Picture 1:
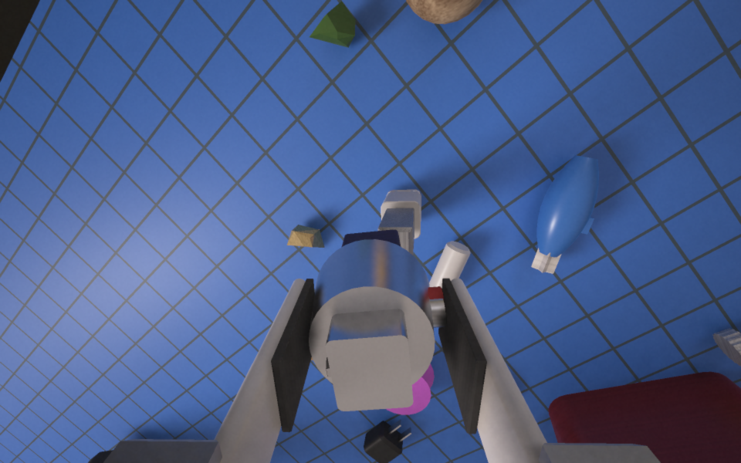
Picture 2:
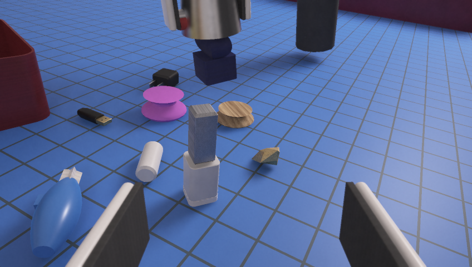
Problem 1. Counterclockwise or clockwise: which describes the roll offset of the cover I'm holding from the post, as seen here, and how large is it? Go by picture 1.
Counterclockwise, 3.0°.
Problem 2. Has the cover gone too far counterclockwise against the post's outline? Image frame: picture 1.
Yes
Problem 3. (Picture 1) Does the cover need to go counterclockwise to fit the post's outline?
No
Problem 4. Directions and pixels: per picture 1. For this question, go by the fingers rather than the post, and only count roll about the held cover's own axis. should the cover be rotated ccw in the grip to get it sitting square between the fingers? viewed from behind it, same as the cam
no
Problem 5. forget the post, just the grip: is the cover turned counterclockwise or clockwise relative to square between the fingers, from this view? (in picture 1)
counterclockwise
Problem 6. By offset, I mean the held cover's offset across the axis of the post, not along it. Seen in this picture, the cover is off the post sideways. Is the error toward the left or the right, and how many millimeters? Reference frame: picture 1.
Toward the left, 8.1 mm
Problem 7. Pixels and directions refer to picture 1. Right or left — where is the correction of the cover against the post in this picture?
Right
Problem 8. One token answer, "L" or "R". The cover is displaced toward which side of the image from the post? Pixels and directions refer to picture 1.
L
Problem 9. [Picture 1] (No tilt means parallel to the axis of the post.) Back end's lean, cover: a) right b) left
a
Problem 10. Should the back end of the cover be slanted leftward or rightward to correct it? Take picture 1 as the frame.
It should be slanted leftward.
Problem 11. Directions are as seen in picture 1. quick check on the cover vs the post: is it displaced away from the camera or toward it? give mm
toward the camera, 2.3 mm
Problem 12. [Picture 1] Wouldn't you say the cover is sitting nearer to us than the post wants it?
Yes
